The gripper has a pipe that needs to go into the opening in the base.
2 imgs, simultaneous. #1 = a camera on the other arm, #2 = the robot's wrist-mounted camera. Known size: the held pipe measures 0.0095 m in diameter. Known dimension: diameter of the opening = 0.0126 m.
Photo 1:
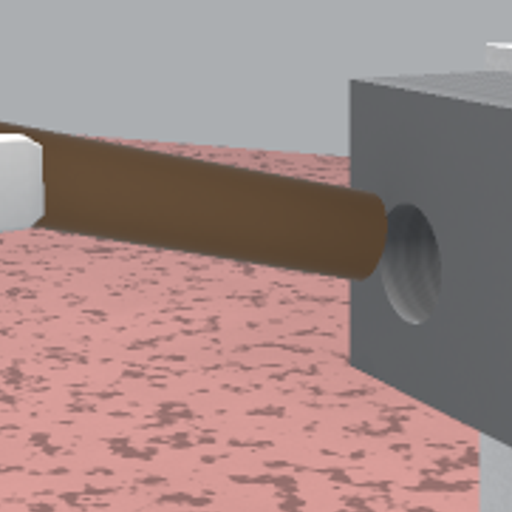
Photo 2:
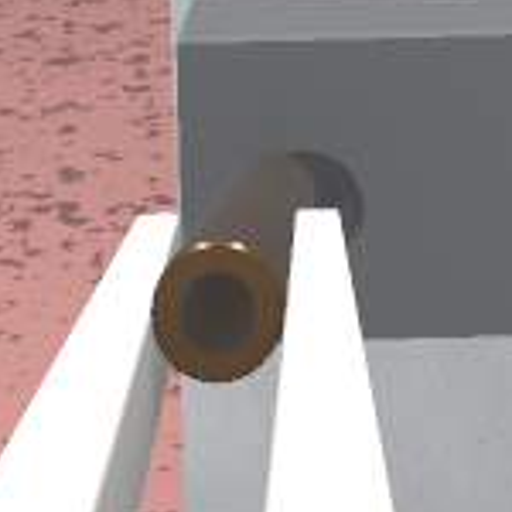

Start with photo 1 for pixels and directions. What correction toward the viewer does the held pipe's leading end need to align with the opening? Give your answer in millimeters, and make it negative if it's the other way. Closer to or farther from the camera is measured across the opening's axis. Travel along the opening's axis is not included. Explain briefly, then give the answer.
Photo 1: tip at [362, 236], opening at [409, 263]
Photo 2: tip at [270, 199], opening at [304, 209]
Let g be the gap along the axis, d the offset away from photo 1's camera, and s the offset downward in photo 1
s ≈ -3.3 mm
In photo 1 it looks 4.5 mm out along the axis: 0.87 g + 0.5 d + 0.01 s = 4.5
In photo 2 it looks -3.6 mm across the axis (right is positive): -0.94 d + 0.34 s = -3.6
Solving: g = 3.7 mm, d = 2.6 mm
Final answer: 2.6

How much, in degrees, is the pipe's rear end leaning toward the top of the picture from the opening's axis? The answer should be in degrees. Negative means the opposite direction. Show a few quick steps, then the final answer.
Tip at [362, 236]
30 mm back along its center line: [101, 189]
If it were straight, that would be at [95, 261]
The difference has a component of 70.2 px toward the top of the picture
At about 10.17 px/mm, that's 70.2 / 10.17 = 6.9 mm
Its rear end leans asin(6.9 / 30) = 13° that way, so its tip points toward the bottom of the picture
Final answer: 13

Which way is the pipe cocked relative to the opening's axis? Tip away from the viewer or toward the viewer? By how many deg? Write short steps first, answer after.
If it were straight, the pipe would be seen about 62° from end-on
It's seen about 60° from end-on
Its rear end leans 62 - 60 = 2° toward the viewer, so its tip points away from the viewer
Final answer: 2° away

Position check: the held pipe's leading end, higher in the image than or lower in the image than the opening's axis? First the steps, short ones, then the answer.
Tip at [362, 236], opening at [409, 263]
Gap along the axis ≈ 3.7 mm
Pushed straight in, it lands at [393, 233]
Its miss has a component of 31.2 px toward the top of the picture
Scale that way ≈ 9.57 px/mm
Offset = 31.2 / 9.57 = 3.3 mm
Final answer: Higher
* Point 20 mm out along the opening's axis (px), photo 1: [235, 280]
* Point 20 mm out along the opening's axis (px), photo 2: [296, 289]
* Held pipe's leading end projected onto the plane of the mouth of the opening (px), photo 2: [272, 186]

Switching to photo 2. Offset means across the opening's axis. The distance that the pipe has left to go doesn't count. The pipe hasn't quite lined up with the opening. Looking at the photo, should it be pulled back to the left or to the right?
It should be pulled back to the right.

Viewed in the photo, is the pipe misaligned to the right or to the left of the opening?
Left
